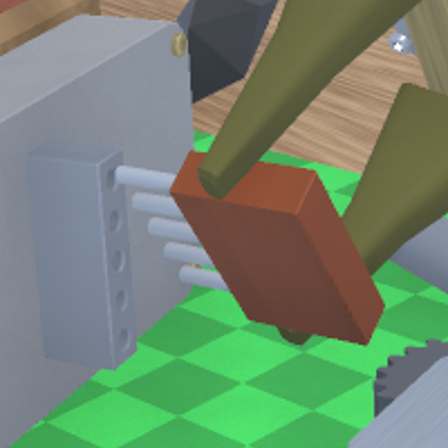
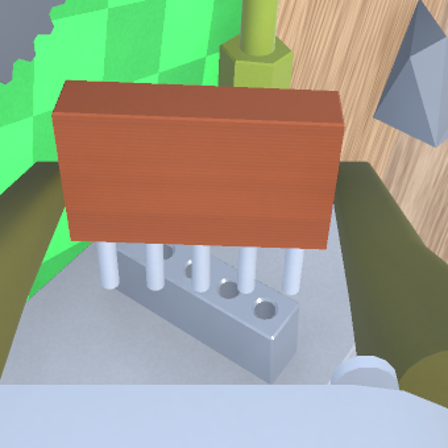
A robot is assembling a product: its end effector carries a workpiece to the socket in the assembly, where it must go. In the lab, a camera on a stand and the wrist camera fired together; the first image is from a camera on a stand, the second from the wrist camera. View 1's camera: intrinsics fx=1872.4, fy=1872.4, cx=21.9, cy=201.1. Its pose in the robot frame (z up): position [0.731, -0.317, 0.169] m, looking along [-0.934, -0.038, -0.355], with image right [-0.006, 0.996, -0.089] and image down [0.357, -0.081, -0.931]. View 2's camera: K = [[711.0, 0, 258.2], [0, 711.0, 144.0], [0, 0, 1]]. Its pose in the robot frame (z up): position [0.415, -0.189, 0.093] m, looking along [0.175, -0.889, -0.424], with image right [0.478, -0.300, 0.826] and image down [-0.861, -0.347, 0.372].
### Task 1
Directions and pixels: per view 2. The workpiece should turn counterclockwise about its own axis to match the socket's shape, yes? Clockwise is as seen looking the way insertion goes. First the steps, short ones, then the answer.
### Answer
Across its leading end, its midline runs from [102, 282] to [298, 288]
Matched to the socket, that would run from [127, 243] to [283, 333]
So it's rolled about 34° counterclockwise
Final answer: no

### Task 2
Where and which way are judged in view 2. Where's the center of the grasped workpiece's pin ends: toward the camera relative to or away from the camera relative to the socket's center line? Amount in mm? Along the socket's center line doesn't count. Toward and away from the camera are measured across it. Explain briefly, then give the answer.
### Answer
View 2: leading end at [200, 285], socket at [195, 269]
View 1: leading end at [152, 225], socket at [118, 260]
Let g be the gap along the axis, d the offset away from view 2's camera, and s the offset to the right in view 2
s ≈ 0.7 mm
In view 2 it looks -3.0 mm out along the axis: 0.62 g + 0.78 d = -3.0
In view 1 it looks 5.2 mm out along the axis: 0.88 g - 0.17 d - 0.44 s = 5.2
Solving: g = 4.8 mm, d = -7.6 mm
Final answer: toward, 7.6 mm

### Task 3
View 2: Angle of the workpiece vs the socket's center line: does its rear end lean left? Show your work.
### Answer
Leading end at [200, 285]
30 mm back along its center line: [201, 152]
If it were straight, that would be at [188, 162]
The difference has a component of 13.1 px right
At about 6.64 px/mm, that's 13.1 / 6.64 = 2.0 mm
Its rear end leans asin(2.0 / 30) = 4° that way, so its leading end points left
Final answer: no

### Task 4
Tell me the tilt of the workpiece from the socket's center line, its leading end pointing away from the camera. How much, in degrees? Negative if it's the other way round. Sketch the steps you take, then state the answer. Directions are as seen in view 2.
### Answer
If it were straight, the workpiece would be seen about 37° from end-on
It's seen about 42° from end-on
Its rear end leans 42 - 37 = 5° away from the camera, so its leading end points toward the camera
Final answer: -5
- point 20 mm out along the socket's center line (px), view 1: [216, 275]
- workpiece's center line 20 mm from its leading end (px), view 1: [246, 243]
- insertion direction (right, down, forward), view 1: [-0.85, -0.12, 0.52]
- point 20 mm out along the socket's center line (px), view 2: [187, 195]
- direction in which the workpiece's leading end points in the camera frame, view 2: [-0.05, 0.80, 0.60]
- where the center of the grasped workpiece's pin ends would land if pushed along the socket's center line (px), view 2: [202, 301]
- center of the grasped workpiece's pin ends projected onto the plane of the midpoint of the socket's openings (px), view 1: [130, 222]
